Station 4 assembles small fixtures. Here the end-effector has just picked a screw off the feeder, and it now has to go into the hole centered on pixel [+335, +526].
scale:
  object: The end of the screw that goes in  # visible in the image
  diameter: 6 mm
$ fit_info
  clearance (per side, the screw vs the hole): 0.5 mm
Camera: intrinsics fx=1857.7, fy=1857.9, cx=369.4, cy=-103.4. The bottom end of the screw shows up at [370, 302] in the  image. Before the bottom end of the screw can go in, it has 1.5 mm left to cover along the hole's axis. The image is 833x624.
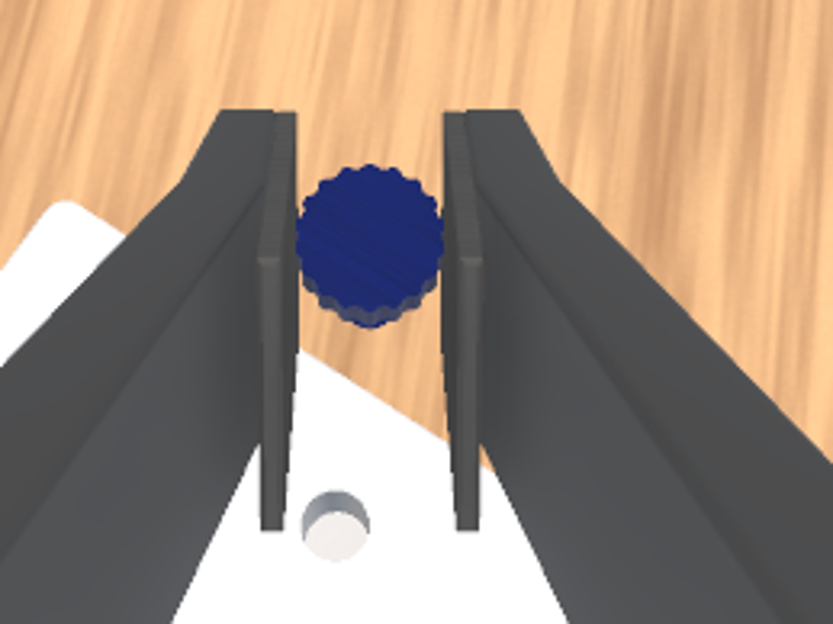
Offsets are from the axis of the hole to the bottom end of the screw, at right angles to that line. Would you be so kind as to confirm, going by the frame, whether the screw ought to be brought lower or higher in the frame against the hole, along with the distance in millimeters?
Lower, 22.3 mm
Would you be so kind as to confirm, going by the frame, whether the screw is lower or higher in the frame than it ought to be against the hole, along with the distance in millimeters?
Higher, 22.3 mm
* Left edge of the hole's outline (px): [300, 526]
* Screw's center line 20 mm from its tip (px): [369, 245]
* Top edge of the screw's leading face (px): [370, 275]
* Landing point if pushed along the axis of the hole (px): [370, 306]
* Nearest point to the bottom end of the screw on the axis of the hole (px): [334, 523]
